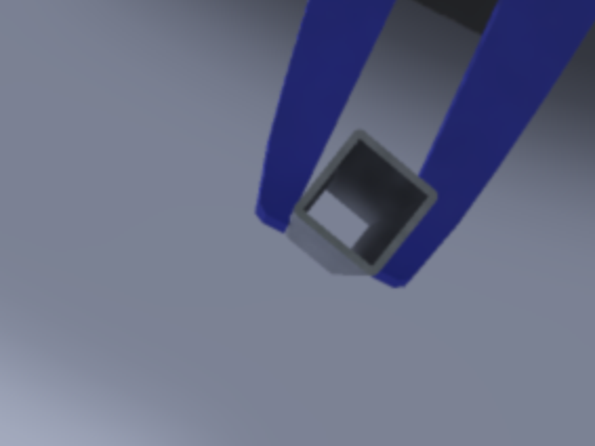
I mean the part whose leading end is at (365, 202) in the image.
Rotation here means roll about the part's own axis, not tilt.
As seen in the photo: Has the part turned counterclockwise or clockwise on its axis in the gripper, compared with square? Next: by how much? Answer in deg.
clockwise, 13 degrees
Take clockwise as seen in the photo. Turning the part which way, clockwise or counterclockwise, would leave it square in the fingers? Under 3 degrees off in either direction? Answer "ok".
counterclockwise
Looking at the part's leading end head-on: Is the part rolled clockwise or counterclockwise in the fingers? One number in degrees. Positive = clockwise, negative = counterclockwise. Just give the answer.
13
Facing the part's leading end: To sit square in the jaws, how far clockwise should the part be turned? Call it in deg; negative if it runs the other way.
-13
